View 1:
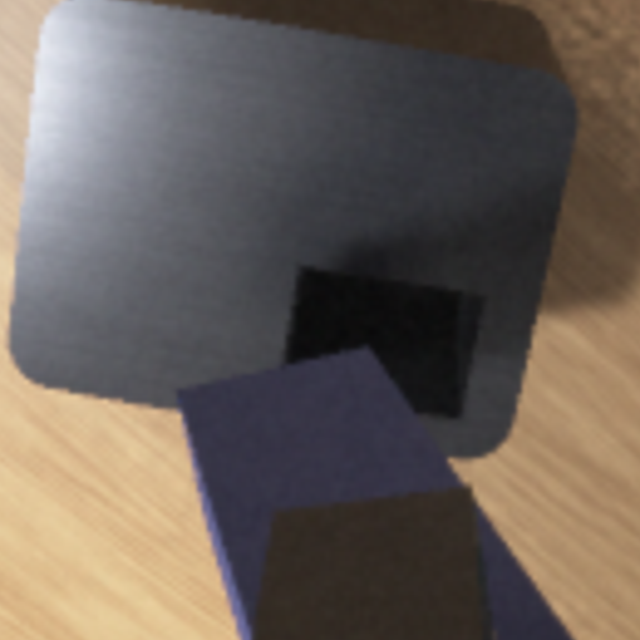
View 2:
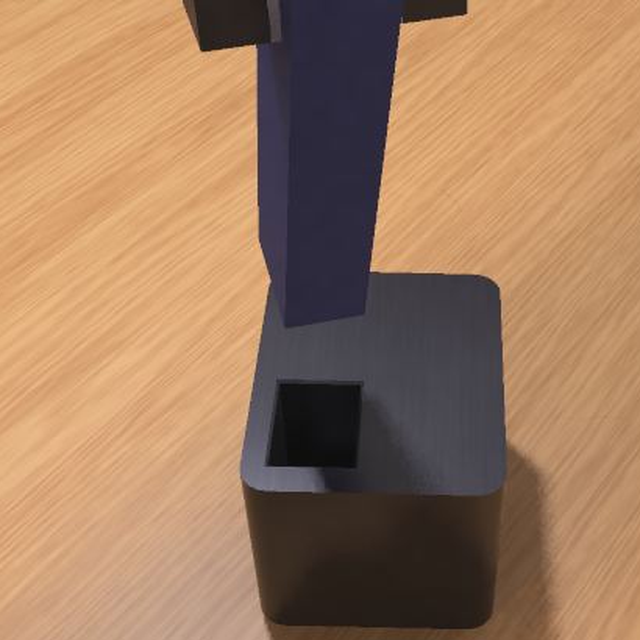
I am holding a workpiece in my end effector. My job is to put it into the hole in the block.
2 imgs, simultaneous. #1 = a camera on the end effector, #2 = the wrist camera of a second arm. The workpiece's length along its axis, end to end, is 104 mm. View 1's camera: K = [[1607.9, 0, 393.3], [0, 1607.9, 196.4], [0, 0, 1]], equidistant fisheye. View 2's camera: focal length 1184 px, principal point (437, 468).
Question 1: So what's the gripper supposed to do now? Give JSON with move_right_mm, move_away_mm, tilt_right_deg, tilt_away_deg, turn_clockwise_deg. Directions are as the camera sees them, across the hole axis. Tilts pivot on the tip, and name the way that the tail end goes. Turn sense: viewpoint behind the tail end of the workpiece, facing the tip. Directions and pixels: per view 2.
{"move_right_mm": -1.6, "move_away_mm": -13.6, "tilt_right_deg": -4, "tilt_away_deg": 14, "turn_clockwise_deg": 19}

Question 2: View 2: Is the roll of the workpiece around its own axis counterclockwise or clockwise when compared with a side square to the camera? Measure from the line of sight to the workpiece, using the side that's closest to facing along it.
Counterclockwise

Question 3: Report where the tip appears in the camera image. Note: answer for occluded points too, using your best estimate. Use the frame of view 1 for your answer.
(284, 431)

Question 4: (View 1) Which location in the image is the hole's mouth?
(382, 346)

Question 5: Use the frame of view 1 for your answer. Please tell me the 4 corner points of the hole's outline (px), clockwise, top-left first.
(302, 268), (485, 299), (460, 421), (282, 392)

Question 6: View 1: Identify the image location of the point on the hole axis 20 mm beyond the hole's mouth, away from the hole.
(379, 394)

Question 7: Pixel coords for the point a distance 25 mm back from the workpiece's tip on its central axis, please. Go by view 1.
(315, 497)

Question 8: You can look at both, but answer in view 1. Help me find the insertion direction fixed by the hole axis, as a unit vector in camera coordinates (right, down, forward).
[0.02, -0.29, 0.96]

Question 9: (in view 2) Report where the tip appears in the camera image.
(310, 277)

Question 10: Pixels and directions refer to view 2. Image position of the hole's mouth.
(315, 422)

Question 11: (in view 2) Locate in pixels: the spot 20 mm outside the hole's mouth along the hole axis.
(311, 368)

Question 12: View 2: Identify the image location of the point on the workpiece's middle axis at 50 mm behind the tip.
(318, 137)

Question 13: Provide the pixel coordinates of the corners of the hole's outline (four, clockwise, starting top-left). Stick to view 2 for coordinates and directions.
(279, 381), (360, 383), (354, 466), (267, 464)

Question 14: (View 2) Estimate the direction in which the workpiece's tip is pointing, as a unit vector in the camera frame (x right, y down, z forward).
[-0.13, 0.47, 0.87]

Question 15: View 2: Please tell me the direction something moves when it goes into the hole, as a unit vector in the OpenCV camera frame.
[-0.02, 0.66, 0.75]

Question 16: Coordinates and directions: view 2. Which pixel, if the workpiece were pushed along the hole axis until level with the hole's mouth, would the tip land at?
(318, 386)

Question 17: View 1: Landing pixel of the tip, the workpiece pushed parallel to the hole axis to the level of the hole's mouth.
(302, 334)

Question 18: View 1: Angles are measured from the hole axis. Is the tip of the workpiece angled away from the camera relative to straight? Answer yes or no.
yes

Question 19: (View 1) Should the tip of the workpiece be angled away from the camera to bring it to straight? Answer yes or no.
no
